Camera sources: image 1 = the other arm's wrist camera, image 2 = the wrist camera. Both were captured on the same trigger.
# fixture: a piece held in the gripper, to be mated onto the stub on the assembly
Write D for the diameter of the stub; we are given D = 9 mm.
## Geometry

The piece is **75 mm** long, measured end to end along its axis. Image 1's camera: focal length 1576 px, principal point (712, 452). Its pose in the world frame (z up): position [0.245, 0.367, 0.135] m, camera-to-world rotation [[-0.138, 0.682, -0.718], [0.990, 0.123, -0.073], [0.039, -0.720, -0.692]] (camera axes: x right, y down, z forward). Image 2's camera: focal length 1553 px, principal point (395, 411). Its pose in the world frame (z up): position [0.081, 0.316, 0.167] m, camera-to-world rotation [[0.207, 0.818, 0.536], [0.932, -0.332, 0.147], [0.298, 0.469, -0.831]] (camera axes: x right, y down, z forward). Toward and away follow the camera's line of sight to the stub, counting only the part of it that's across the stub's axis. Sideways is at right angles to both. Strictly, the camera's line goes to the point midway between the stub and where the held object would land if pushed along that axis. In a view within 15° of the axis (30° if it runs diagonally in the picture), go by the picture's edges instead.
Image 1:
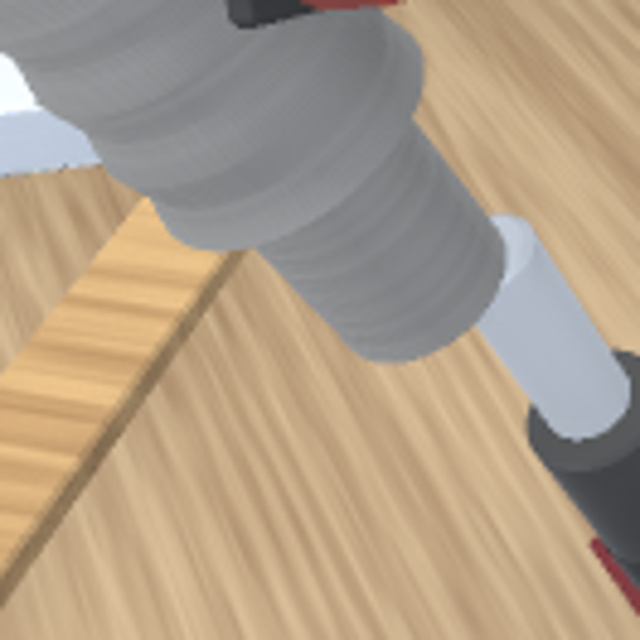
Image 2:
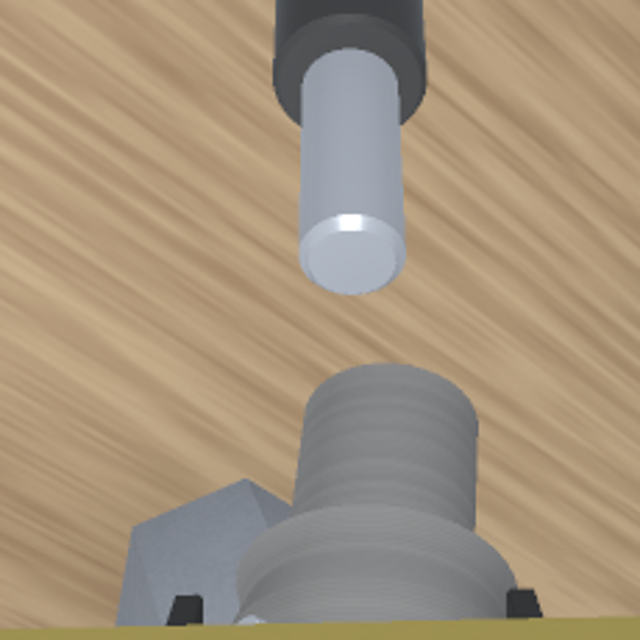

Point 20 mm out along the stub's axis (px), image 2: (354, 444)
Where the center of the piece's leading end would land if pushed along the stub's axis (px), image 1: (471, 350)

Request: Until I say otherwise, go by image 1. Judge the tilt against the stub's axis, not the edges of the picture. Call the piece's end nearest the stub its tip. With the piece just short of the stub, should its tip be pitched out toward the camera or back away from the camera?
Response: Back away from the camera

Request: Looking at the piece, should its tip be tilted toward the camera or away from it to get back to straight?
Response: away
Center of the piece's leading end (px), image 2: (391, 421)
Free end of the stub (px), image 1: (482, 247)
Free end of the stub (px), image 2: (352, 262)
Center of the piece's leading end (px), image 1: (425, 290)
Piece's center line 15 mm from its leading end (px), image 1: (314, 160)
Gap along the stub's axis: 8 mm

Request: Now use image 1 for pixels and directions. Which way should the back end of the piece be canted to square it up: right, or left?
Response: It should be canted right.

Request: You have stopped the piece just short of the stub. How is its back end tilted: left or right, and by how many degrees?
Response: Left, 3°
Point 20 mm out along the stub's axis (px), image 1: (369, 82)

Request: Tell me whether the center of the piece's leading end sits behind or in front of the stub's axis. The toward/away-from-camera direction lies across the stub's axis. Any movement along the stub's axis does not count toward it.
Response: In front
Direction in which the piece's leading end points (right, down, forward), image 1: [0.39, 0.54, 0.75]
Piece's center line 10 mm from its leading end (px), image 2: (383, 513)
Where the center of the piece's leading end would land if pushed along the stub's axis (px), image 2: (388, 353)

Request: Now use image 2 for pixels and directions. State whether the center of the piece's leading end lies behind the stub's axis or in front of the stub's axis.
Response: Behind
